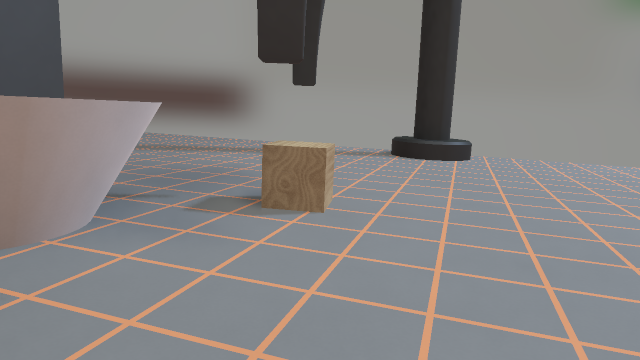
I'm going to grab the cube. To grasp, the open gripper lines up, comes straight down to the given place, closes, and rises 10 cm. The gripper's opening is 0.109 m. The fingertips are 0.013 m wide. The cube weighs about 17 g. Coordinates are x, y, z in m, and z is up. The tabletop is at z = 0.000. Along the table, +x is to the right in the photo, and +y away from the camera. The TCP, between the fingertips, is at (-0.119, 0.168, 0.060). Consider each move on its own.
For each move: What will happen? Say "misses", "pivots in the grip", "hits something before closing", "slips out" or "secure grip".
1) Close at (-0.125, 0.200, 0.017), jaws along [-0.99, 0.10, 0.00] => secure grip
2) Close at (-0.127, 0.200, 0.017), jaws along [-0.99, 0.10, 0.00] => secure grip
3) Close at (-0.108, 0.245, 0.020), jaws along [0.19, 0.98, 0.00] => hits something before closing
